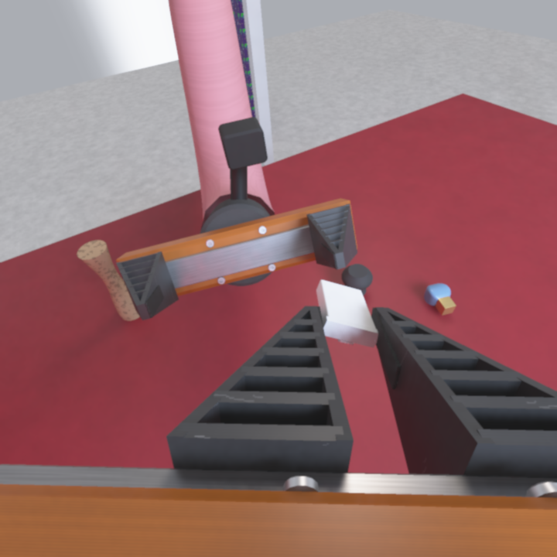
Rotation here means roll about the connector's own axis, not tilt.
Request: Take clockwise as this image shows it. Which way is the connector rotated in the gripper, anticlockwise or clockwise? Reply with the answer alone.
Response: Clockwise

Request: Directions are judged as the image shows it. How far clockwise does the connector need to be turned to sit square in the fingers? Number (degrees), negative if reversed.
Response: -16

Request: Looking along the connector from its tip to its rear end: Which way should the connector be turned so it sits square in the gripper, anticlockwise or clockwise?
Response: Clockwise

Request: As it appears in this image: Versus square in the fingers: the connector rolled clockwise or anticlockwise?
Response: Clockwise
